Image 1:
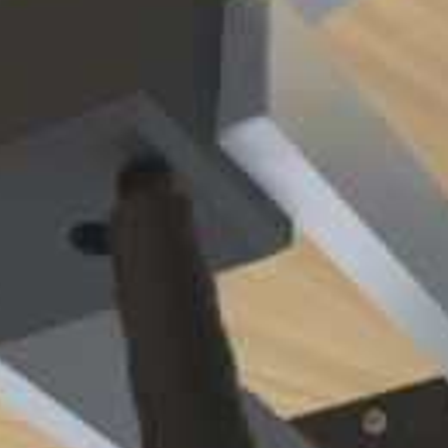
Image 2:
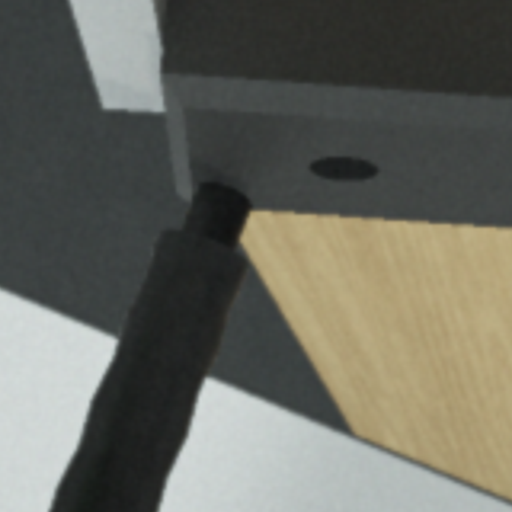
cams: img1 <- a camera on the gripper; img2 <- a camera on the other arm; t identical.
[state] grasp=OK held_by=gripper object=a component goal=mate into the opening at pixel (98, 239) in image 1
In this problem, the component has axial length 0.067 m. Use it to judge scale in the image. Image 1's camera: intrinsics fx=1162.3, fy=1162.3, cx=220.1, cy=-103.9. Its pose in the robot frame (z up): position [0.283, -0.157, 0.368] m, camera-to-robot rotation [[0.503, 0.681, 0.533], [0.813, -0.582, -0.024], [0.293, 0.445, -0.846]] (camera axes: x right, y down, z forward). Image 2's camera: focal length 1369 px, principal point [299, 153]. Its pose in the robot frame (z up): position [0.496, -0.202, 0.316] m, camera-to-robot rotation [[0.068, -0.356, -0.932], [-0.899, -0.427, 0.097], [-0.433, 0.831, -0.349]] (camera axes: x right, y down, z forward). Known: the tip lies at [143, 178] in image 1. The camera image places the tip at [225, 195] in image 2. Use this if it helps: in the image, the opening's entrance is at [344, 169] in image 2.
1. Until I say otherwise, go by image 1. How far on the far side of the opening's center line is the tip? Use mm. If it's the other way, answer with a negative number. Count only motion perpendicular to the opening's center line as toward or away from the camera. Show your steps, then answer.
Image 1: tip at [143, 178], opening at [98, 239]
Image 2: tip at [225, 195], opening at [344, 169]
Let g be the gap along the axis, d the offset away from image 1's camera, and s the offset to the right in image 1
s ≈ 4.1 mm
In image 1 it looks -6.6 mm out along the axis: 0.83 g + 0.56 d - 0.01 s = -6.6
In image 2 it looks 3.3 mm out along the axis: 0.94 g - 0.26 d - 0.24 s = 3.3
Solving: g = 0.9 mm, d = -13.1 mm
Answer: -13.1

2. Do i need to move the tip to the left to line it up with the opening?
yes

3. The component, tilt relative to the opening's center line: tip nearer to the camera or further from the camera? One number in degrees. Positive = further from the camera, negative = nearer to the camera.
8

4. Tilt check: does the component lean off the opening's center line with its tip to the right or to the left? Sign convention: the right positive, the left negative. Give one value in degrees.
-13

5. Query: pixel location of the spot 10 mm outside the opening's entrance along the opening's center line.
[87, 319]

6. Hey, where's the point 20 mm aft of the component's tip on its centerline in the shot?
[175, 337]

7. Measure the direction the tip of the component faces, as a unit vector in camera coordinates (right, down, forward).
[-0.20, -0.53, 0.82]

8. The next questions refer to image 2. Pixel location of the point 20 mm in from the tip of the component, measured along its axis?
[154, 379]

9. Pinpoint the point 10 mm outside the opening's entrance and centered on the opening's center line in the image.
[338, 269]

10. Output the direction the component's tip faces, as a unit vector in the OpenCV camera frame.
[0.32, -0.87, 0.38]

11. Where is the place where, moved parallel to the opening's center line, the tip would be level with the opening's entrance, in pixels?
[225, 187]

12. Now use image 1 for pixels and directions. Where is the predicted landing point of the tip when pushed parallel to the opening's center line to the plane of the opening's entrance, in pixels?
[144, 172]

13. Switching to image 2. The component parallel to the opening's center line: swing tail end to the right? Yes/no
yes

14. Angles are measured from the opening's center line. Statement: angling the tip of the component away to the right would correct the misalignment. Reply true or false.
false
